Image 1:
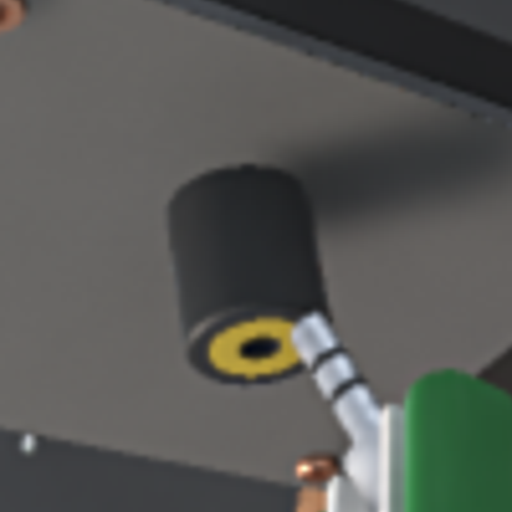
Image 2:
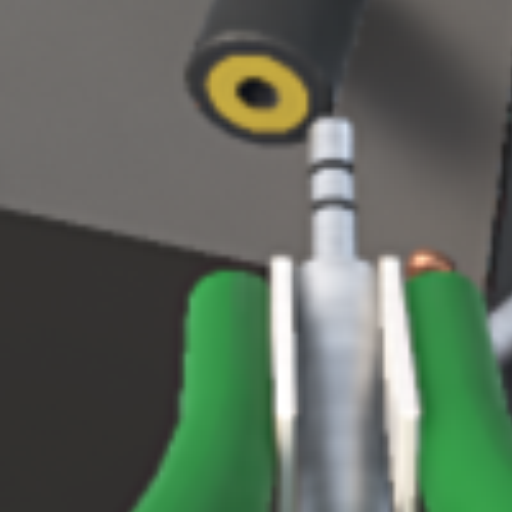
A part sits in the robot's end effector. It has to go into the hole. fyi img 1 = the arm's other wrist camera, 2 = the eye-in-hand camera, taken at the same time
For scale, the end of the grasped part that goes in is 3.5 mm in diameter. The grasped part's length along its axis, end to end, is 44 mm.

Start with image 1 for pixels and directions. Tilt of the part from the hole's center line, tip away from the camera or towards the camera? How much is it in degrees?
4° away

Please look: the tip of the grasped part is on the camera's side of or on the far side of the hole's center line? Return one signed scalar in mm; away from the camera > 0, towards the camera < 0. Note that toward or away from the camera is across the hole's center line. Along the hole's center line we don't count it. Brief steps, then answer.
Image 1: tip at (306, 325), hole at (259, 347)
Image 2: tip at (330, 124), hole at (257, 93)
Let g be the gap along the axis, d the offset away from image 1's camera, and s the offset to the right in image 1
s ≈ 4.3 mm
In image 1 it looks -1.2 mm out along the axis: 0.85 g + 0.53 d - 0.01 s = -1.2
In image 2 it looks 6.6 mm across the axis (right is positive): -0.62 d + 0.78 s = 6.6
Solving: g = 1.9 mm, d = -5.2 mm
So: -5.2

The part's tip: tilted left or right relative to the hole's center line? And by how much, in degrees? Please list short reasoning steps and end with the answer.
Tip at (306, 325)
10 mm back along its center line: (361, 411)
If it were straight, that would be at (324, 427)
The difference has a component of 38.5 px right
At about 12.22 px/mm, that's 38.5 / 12.22 = 3.2 mm
Its back end leans asin(3.2 / 10) = 19° that way, so its tip points left
So: 19° left
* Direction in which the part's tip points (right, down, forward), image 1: [-0.47, -0.72, 0.51]
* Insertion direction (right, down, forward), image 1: [-0.17, -0.85, 0.51]
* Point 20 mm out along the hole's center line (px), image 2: (194, 275)
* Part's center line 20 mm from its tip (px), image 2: (337, 351)
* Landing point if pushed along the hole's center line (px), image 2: (335, 109)
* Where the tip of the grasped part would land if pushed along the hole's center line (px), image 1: (303, 307)
